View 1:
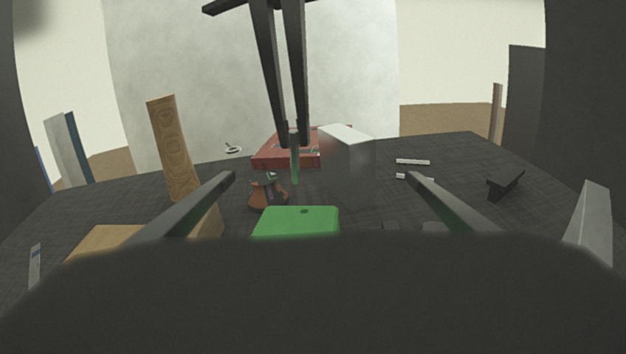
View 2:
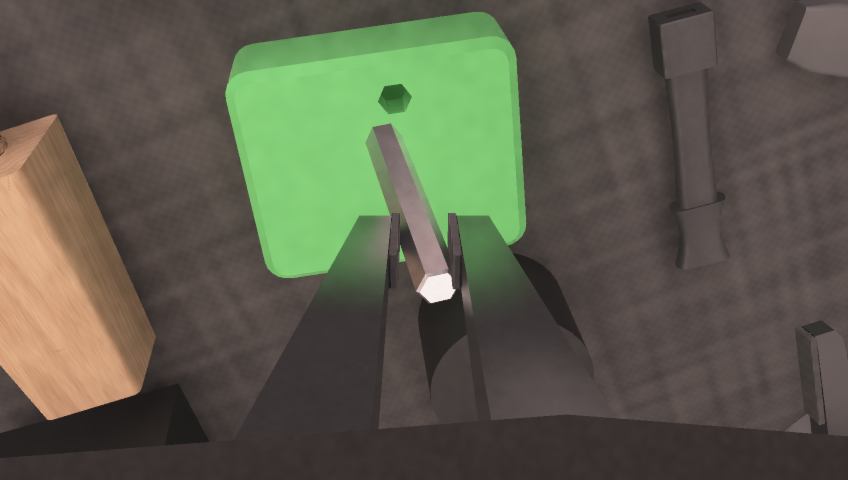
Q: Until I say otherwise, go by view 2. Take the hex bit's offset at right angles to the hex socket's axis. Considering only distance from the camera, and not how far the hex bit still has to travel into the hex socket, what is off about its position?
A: It is too close to the camera
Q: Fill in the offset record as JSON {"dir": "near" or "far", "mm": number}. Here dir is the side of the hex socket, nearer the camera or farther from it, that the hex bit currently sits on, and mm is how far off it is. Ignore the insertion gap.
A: {"dir": "near", "mm": 2}
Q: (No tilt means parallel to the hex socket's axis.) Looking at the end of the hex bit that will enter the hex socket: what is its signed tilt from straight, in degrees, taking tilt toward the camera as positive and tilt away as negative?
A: 10°
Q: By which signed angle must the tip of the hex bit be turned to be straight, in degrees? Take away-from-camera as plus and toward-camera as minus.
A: +10°
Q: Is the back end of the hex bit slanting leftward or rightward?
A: It slants rightward.
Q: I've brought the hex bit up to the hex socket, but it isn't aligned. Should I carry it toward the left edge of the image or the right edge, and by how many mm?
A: The right edge, 3 mm
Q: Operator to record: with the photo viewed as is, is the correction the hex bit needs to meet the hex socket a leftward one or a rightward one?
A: Rightward
